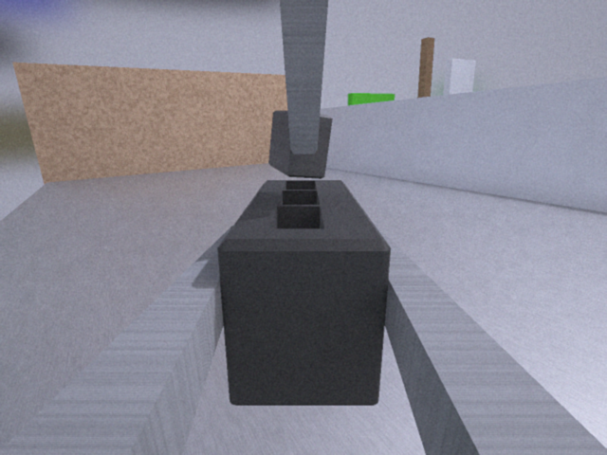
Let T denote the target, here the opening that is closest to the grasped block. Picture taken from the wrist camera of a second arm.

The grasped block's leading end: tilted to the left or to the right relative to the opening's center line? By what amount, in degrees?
6.8° left
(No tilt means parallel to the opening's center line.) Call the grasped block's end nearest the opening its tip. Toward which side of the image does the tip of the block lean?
Left
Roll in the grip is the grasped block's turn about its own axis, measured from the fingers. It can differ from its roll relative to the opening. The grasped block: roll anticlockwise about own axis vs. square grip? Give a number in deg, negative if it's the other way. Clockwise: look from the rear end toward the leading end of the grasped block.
20.4
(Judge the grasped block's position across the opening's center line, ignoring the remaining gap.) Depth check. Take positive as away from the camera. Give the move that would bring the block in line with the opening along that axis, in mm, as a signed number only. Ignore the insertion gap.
+4.0
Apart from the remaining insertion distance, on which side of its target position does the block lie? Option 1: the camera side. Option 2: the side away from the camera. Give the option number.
1
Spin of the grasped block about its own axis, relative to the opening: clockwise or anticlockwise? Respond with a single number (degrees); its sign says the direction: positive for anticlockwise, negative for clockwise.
20.3
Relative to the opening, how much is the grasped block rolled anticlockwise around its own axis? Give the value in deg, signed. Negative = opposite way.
20.3
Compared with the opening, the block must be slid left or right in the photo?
Right
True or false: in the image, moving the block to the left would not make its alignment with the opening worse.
False
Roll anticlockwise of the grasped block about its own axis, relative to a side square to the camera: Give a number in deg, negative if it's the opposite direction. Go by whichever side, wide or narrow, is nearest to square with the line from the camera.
19.6
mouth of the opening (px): (299, 197)
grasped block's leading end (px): (294, 172)
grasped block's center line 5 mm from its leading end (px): (295, 158)
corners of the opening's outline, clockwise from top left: (282, 190), (317, 190), (319, 204), (277, 204)
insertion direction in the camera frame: [0.00, 0.96, 0.29]
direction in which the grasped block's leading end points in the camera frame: [-0.12, 0.95, 0.29]
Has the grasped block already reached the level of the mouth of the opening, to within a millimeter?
no
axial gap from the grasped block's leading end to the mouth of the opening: 10.2 mm
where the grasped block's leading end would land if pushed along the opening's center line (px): (294, 199)
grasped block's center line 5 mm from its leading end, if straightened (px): (294, 158)
